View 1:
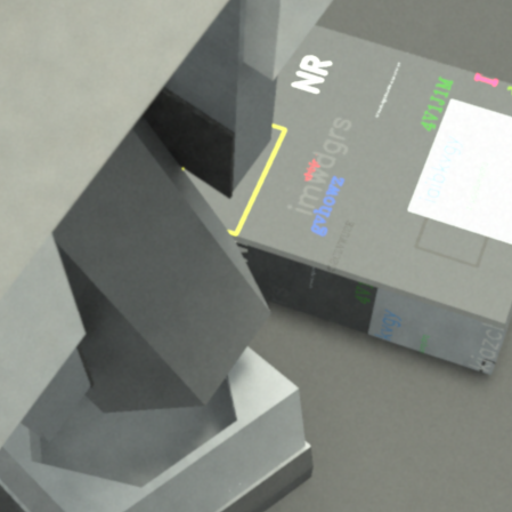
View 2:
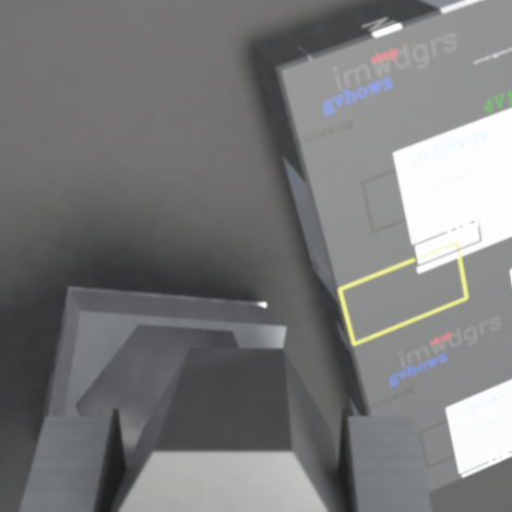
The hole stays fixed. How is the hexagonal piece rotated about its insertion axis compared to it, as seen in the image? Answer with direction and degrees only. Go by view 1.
counterclockwise 10 degrees
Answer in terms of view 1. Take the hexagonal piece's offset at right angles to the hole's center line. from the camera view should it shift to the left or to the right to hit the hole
to the left
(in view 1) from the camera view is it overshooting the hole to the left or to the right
to the right
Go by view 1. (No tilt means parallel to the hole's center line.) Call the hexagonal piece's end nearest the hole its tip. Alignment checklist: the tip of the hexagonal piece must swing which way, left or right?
left
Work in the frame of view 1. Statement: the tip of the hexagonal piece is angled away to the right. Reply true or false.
true
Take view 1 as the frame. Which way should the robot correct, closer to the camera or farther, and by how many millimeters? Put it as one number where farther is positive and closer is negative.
-4 mm
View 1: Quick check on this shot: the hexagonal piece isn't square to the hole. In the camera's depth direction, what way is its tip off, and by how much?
Away from the camera, 7°
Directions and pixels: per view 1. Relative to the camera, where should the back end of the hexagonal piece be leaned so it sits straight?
Away from the camera
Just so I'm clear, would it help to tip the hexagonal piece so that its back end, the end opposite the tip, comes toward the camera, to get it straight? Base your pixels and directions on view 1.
No
